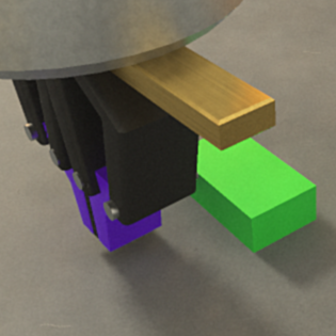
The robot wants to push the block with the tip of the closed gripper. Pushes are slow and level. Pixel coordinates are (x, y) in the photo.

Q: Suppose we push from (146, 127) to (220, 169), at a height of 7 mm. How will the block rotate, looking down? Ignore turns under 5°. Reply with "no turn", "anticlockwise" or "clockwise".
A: no turn
